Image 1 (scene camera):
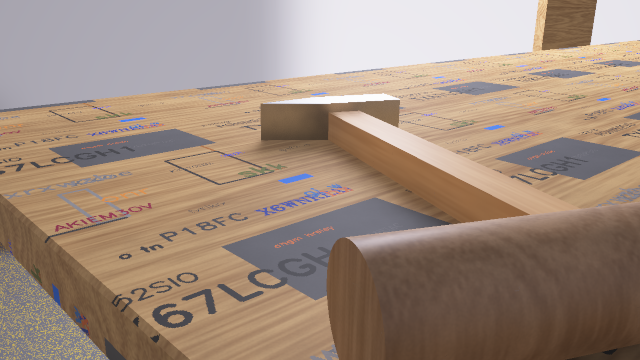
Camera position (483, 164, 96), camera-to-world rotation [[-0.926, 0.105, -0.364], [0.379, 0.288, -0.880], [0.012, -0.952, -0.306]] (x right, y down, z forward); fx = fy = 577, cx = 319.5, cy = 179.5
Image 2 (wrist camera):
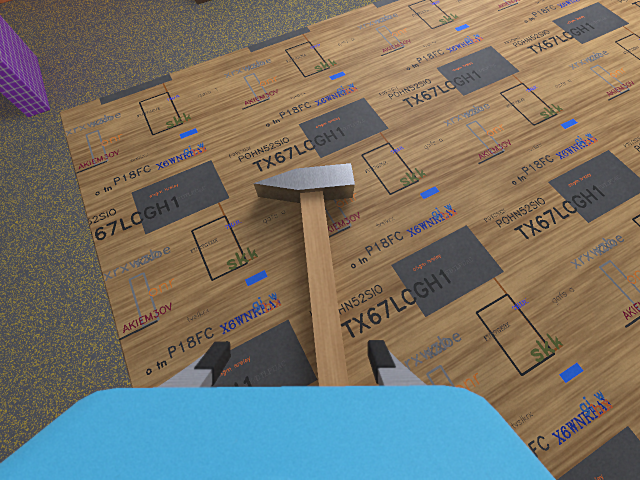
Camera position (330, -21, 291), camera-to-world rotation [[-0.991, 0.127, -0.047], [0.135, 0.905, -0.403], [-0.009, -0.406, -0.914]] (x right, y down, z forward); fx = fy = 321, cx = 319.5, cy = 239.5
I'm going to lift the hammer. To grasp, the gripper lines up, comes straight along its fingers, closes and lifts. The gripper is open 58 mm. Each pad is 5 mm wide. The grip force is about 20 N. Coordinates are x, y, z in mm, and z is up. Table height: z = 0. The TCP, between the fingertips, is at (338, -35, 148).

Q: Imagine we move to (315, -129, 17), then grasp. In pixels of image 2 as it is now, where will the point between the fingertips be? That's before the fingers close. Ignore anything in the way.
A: (322, 252)

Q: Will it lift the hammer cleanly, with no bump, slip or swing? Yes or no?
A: No
